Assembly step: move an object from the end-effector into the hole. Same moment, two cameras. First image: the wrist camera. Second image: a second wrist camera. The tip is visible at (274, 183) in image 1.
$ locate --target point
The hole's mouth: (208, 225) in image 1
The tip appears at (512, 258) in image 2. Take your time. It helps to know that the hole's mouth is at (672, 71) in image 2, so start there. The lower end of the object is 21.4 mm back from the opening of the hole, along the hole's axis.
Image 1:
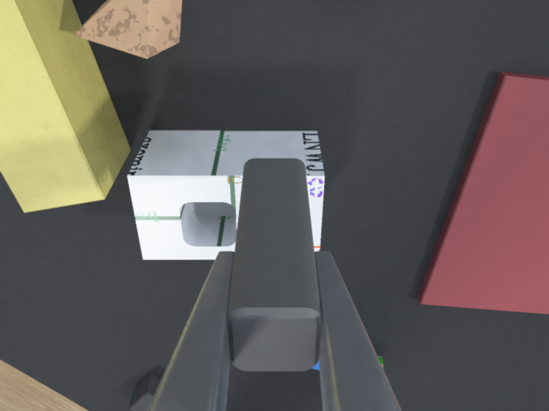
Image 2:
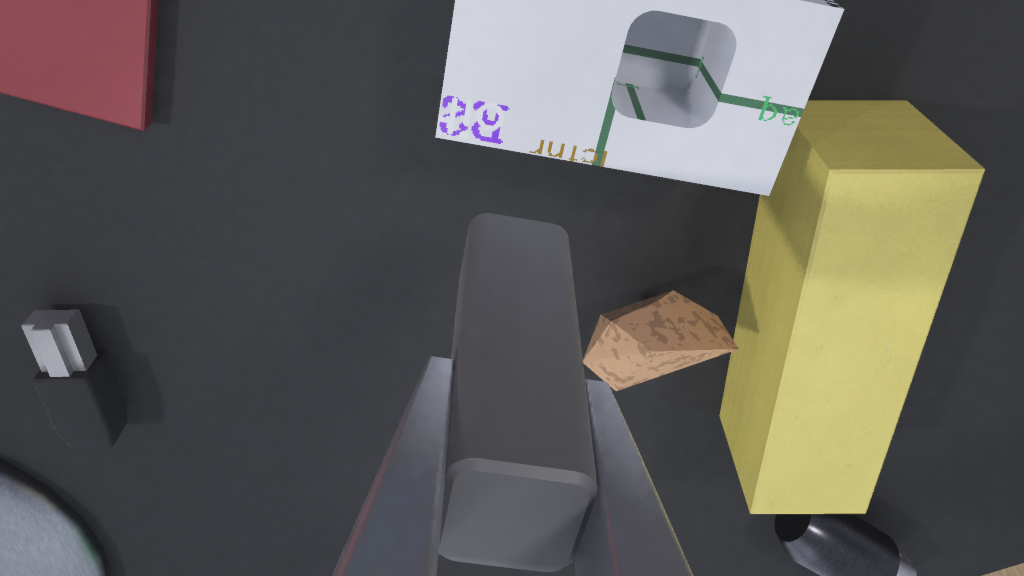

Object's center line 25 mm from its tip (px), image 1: (274, 238)
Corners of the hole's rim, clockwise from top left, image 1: (178, 201), (235, 201), (237, 246), (184, 246)
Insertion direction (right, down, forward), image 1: [0.00, -0.55, 0.83]
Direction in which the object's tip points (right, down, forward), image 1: [0.00, -0.55, 0.83]
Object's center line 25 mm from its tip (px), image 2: (512, 349)
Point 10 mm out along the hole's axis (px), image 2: (683, 91)
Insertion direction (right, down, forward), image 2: [0.00, -0.55, 0.83]
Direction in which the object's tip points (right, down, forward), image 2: [0.00, -0.55, 0.83]
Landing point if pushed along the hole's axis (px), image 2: (512, 200)
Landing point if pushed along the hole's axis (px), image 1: (274, 147)

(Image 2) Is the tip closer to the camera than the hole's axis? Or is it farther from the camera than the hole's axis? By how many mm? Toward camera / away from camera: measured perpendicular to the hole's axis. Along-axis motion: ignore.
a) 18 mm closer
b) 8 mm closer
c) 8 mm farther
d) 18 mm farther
d

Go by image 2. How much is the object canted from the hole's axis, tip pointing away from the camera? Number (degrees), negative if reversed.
0

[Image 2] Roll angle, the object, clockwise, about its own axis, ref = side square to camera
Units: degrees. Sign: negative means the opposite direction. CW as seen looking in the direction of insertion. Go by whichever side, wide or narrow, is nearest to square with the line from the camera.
11

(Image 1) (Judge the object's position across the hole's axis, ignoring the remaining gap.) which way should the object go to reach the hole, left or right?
left

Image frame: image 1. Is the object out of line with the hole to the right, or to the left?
right
